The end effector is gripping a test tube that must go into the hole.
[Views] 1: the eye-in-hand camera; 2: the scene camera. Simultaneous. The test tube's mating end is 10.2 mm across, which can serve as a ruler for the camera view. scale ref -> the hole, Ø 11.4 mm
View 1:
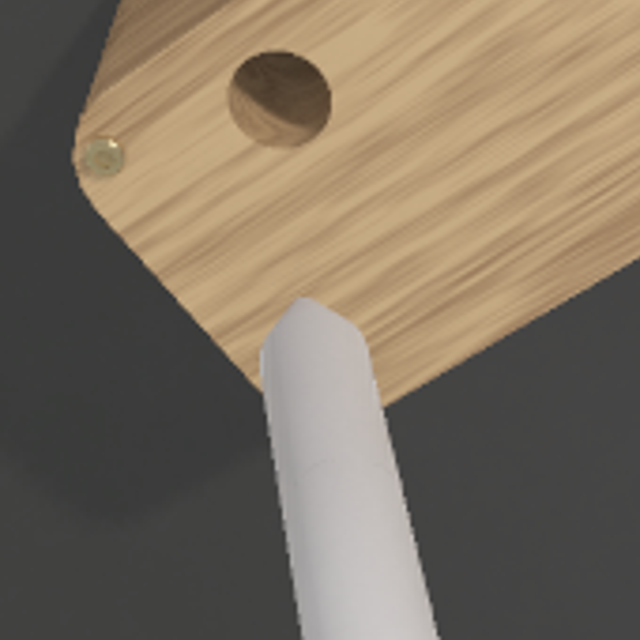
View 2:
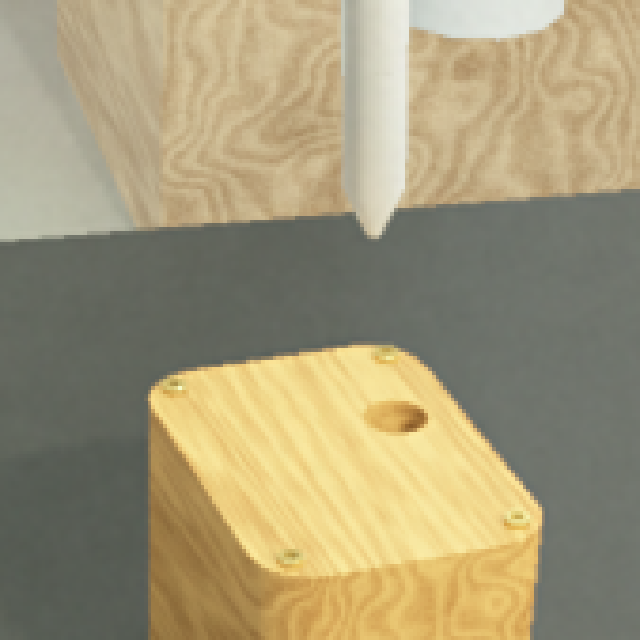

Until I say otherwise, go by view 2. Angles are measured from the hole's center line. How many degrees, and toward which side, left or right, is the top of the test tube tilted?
2.1 degrees, left
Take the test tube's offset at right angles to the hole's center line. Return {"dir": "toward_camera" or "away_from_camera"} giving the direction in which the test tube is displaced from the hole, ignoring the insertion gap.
{"dir": "toward_camera"}
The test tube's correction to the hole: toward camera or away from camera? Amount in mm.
Away from camera, 4 mm.
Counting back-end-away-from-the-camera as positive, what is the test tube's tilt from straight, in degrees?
-9.1 degrees
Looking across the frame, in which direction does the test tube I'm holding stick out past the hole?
To the left.
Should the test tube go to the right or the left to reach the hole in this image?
The right
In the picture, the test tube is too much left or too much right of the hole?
Too much left
